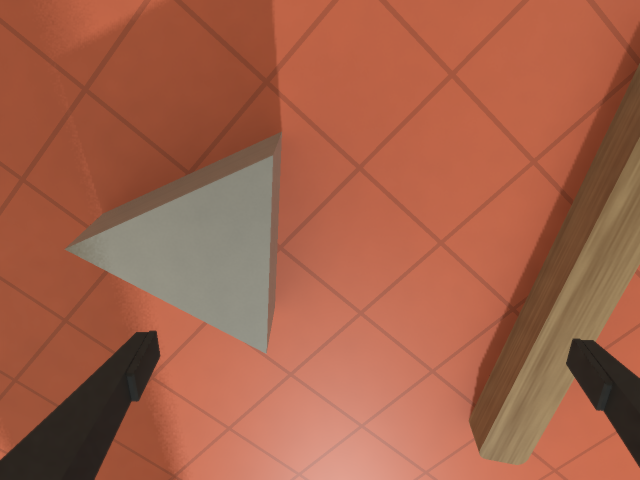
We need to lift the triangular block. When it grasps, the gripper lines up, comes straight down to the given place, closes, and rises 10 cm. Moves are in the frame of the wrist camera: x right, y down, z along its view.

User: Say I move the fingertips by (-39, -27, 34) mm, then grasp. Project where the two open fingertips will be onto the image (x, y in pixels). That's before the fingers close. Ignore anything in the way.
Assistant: (71, 238) and (396, 243)

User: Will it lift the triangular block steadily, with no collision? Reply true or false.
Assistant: true
